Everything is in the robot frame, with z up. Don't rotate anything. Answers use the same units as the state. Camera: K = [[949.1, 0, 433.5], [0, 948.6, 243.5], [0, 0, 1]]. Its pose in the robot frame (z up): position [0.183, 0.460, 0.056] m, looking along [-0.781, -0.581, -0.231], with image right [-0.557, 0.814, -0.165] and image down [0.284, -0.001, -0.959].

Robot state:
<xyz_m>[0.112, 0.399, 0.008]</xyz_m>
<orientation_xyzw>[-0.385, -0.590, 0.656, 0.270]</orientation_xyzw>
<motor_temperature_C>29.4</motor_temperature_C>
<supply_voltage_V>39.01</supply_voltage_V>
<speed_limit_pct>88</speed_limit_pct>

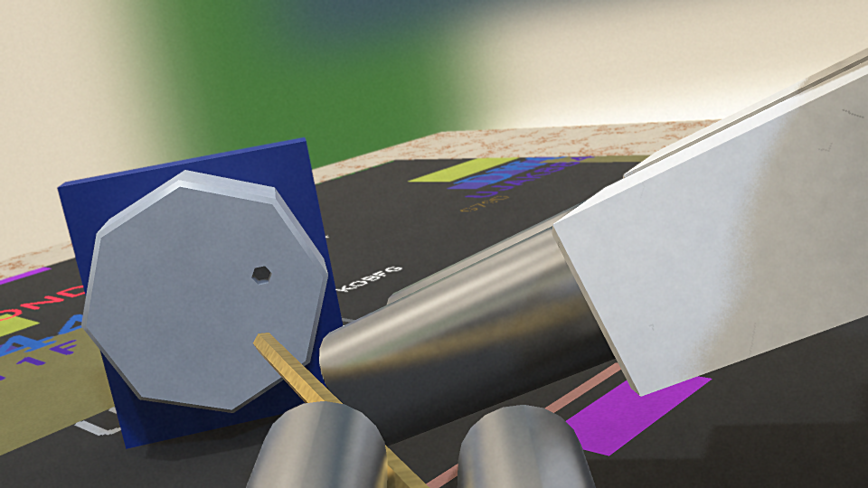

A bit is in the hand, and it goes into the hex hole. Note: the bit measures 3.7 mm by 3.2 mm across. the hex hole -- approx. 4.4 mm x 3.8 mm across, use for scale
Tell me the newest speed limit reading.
88%

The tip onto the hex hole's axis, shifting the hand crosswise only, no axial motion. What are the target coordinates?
[0.112, 0.399, 0.009]
